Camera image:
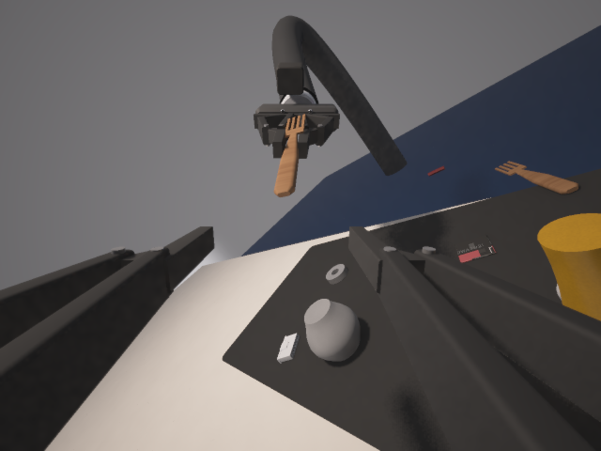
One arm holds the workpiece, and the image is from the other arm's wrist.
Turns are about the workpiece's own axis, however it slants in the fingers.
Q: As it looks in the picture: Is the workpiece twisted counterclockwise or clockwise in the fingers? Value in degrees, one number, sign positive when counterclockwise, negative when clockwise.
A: 17
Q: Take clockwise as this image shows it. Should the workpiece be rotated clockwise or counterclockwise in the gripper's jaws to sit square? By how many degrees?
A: 17° clockwise
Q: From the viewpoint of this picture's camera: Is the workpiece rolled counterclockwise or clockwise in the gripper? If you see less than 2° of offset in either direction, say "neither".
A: Counterclockwise
